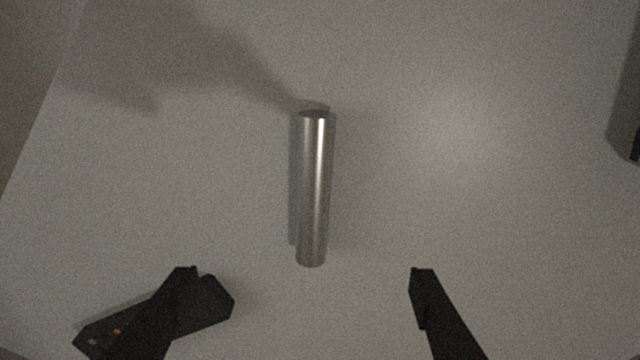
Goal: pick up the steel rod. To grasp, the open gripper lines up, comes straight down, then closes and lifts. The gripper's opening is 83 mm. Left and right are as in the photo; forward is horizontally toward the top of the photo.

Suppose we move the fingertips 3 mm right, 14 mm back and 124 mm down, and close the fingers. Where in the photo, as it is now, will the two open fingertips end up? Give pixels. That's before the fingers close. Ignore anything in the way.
[264, 178] and [374, 178]

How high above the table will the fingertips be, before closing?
8 mm

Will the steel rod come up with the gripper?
Yes

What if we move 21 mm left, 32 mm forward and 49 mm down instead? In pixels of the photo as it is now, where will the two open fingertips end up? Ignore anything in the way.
[181, 156] and [350, 156]

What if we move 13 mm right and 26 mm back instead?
[237, 324] and [431, 326]
